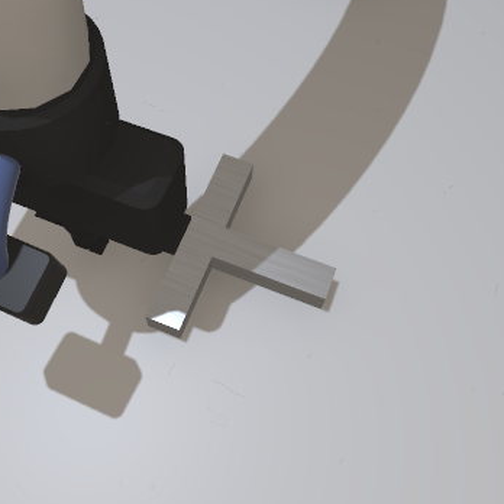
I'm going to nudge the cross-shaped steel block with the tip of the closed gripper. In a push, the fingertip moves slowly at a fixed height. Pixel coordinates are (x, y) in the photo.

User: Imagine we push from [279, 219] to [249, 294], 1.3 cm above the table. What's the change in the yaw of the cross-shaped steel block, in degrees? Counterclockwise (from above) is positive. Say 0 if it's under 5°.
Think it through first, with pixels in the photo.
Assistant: In the photo, it goes mostly down.
The center of mass is at [202, 242].
The push's line passes right of the center of mass.
Pushing down, right of the center of mass, turns it clockwise.
Answer: -27
